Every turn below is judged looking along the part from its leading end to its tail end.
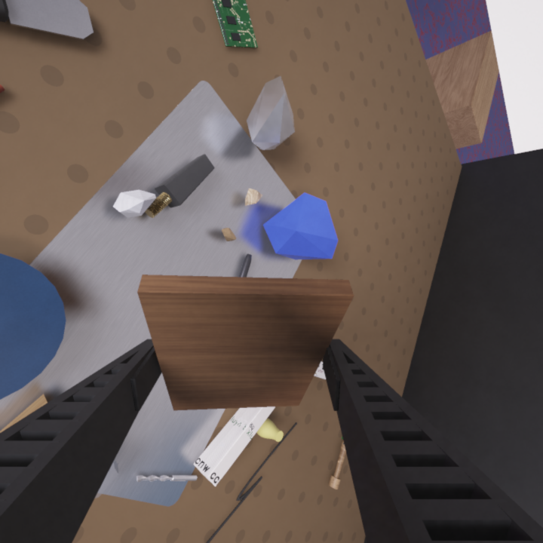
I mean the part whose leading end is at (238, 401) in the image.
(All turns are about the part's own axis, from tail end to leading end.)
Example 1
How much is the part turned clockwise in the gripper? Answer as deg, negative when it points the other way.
5
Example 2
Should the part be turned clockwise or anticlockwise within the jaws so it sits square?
anticlockwise
